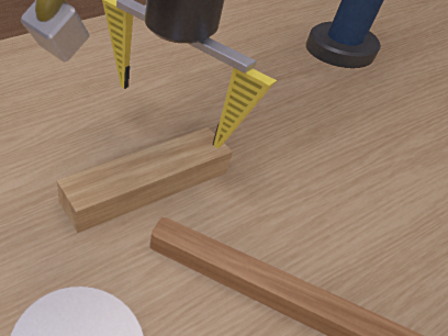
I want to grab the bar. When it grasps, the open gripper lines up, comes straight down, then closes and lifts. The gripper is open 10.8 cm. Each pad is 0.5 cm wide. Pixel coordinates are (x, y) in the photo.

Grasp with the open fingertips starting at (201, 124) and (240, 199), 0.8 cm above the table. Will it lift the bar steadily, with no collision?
No.
